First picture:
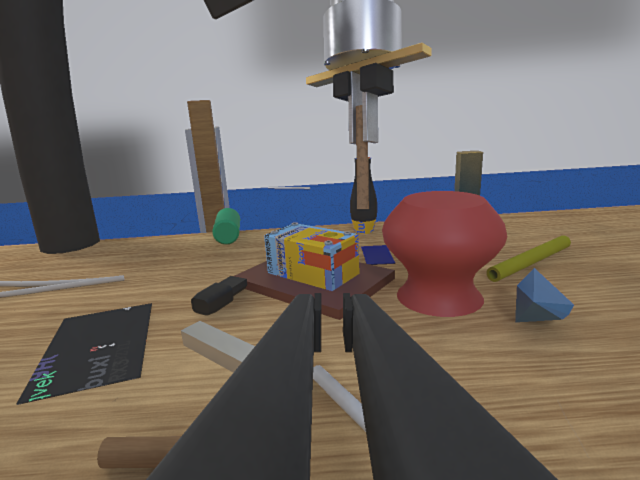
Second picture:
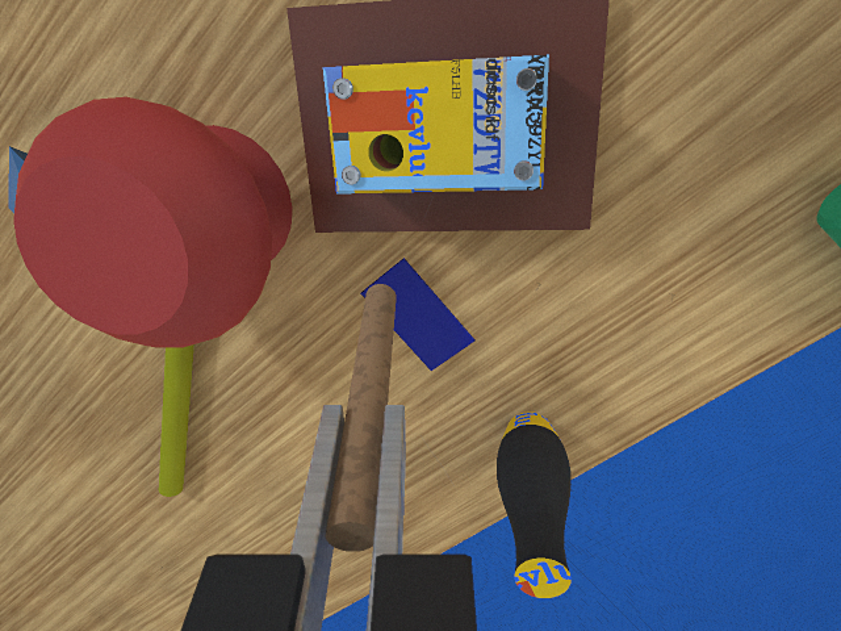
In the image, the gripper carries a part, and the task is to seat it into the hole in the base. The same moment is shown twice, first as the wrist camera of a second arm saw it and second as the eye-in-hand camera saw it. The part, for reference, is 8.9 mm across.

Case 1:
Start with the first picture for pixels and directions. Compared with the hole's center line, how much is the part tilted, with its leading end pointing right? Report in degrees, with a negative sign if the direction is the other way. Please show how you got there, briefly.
Leading end at [362, 208]
50 mm back along its center line: [362, 142]
If it were straight, that would be at [361, 142]
The difference has a component of 1.1 px right
At about 1.36 px/mm, that's 1.1 / 1.36 = 0.8 mm
Its back end leans asin(0.8 / 50) = 1° that way, so its leading end points left
Answer: -1
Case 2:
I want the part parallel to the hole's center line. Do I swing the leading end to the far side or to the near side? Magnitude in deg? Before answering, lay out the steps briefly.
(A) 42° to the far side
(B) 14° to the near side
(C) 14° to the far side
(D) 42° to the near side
If it were straight, the part would be seen about 75° from end-on
It's seen about 89° from end-on
Its back end leans 89 - 75 = 14° to the far side, so its leading end points to the near side
Answer: C
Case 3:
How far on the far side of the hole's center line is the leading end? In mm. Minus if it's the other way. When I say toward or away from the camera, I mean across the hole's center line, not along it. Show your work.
The first picture: leading end at [362, 208], hole at [330, 234]
The second picture: leading end at [381, 296], hole at [385, 153]
Let g be the gap along the axis, d the offset away from the first picture's camera, and s the offset to the right in the first picture
s ≈ 24.1 mm
In the first picture it looks 18.4 mm out along the axis: 0.95 g + 0.31 d - 0.01 s = 18.4
In the second picture it looks 34.8 mm across the axis (down is positive): 0.99 d + 0.17 s = 34.8
Solving: g = 9.5 mm, d = 31.0 mm
Answer: 31.0
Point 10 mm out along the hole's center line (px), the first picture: [330, 220]
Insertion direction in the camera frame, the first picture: [0.05, 0.95, 0.32]
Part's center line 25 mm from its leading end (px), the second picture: [374, 350]
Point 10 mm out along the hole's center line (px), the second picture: [378, 157]
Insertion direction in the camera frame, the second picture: [0.13, -0.39, 0.91]
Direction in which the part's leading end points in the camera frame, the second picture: [0.00, -0.57, 0.82]
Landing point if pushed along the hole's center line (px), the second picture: [387, 285]
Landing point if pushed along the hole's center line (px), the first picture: [363, 221]
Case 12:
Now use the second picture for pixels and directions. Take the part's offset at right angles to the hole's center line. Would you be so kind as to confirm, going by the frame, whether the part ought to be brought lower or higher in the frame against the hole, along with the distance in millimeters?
Higher, 39.4 mm
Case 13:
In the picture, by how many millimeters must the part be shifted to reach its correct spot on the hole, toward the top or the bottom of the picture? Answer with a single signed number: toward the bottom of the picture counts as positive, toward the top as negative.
-39.4 mm
